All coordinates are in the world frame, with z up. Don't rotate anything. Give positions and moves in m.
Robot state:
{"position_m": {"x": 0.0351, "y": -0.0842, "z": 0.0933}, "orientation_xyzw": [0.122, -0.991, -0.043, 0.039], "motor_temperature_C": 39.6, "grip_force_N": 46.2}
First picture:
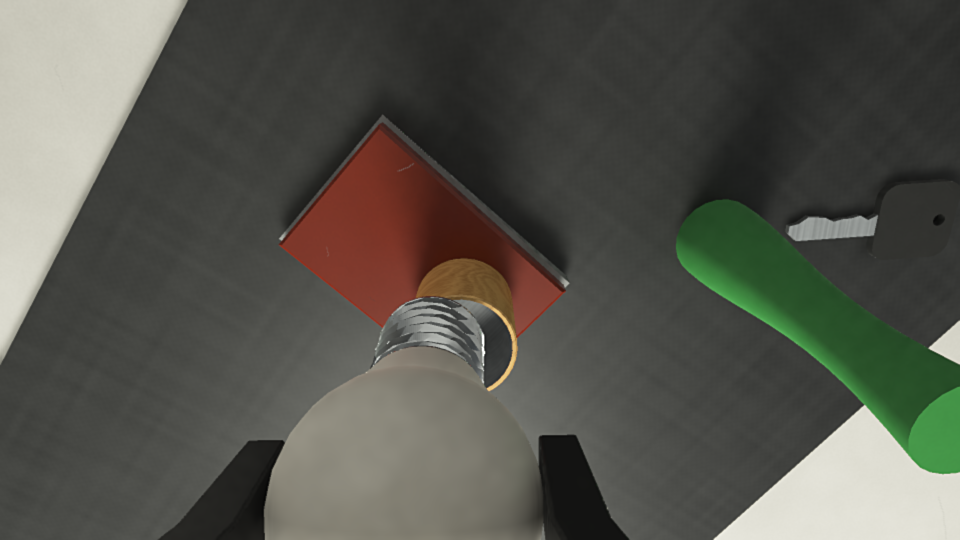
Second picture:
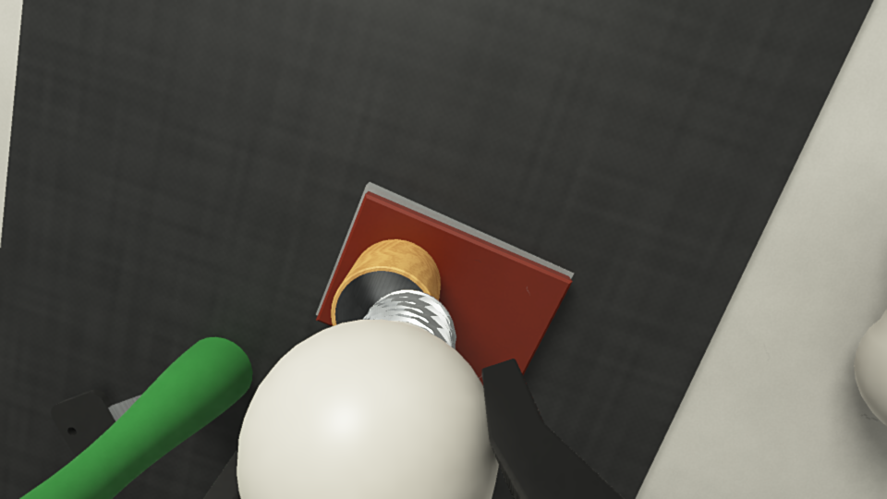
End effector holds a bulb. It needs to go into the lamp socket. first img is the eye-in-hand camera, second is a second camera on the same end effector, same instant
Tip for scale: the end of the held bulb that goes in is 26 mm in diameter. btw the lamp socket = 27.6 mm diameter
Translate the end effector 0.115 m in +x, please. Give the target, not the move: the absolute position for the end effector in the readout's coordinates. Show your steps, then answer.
Now at {"x": 0.0351, "y": -0.0842, "z": 0.0933}
Move by {"x": 0.1150, "y": 0.0000, "z": 0.0000}
x: 0.0351 + 0.1150 = 0.1501
y: -0.0842 + 0.0000 = -0.0842
z: 0.0933 + 0.0000 = 0.0933
Final answer: {"x": 0.1501, "y": -0.0842, "z": 0.0933}
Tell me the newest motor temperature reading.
39.6 C
